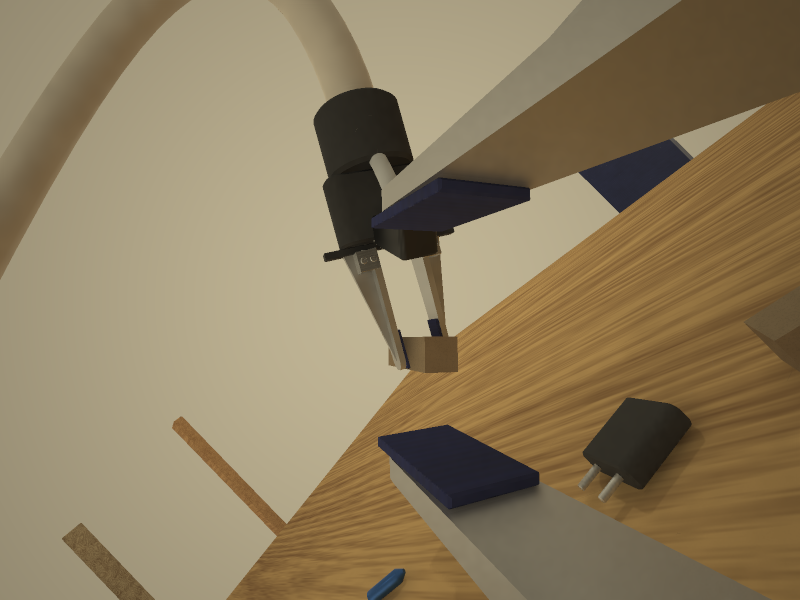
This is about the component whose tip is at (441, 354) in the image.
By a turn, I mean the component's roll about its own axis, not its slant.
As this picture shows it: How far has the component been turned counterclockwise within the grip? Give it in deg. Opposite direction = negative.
-16
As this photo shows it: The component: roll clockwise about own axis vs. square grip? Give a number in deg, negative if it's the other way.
16
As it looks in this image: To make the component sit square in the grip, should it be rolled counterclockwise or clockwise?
Counterclockwise
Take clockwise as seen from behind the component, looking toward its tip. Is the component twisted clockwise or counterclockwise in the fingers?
Counterclockwise
